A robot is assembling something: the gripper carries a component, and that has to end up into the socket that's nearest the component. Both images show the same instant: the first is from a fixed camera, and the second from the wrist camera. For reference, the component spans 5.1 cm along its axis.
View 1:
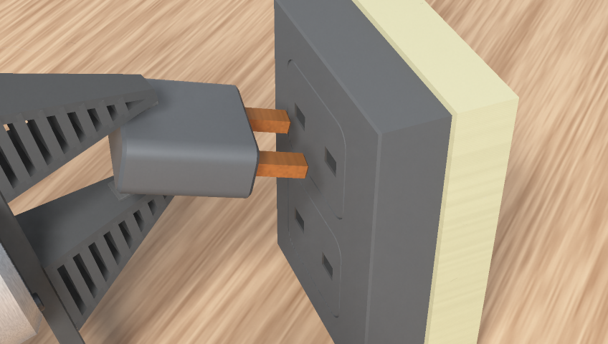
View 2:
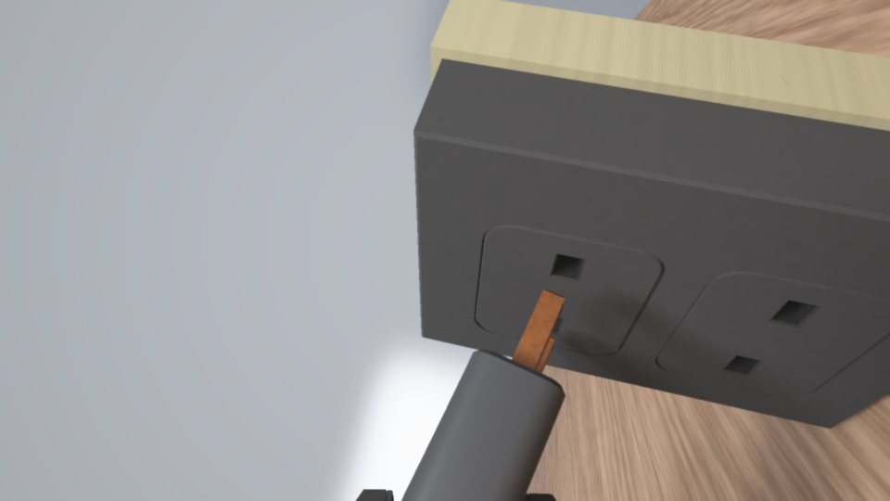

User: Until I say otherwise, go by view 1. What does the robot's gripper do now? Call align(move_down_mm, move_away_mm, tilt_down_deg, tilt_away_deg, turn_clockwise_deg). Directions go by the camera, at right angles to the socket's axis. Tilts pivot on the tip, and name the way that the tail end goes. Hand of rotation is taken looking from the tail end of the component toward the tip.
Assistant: align(0.1, 1.6, 17, 1, 2)
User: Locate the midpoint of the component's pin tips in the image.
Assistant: (296, 143)
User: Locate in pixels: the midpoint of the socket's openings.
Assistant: (314, 138)
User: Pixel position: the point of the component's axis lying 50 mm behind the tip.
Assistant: (116, 132)
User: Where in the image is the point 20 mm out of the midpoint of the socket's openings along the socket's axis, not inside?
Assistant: (248, 155)
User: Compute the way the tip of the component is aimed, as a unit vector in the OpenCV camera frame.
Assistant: [0.95, 0.05, 0.31]
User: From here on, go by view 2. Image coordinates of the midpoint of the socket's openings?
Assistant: (557, 298)
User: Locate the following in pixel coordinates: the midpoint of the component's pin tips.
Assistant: (549, 320)
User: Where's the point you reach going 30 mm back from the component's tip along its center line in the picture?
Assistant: (484, 466)
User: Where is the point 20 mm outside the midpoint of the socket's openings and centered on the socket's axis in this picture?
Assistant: (544, 389)
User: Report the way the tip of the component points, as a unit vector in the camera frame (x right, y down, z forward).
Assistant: [0.45, -0.81, 0.39]
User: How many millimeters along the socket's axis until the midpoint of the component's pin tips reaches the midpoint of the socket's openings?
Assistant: 6.0 mm
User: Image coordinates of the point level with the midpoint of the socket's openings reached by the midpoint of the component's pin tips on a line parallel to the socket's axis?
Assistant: (553, 294)
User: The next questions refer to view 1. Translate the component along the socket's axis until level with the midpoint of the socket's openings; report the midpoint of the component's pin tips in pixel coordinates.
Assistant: (316, 138)
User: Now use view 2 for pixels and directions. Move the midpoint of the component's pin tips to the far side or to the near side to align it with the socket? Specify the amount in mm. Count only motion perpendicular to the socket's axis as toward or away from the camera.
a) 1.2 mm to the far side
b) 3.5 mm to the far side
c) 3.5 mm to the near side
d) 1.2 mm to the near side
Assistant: a
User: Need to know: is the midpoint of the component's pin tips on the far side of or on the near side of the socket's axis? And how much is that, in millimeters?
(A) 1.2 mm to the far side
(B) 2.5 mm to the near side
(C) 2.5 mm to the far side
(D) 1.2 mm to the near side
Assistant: D
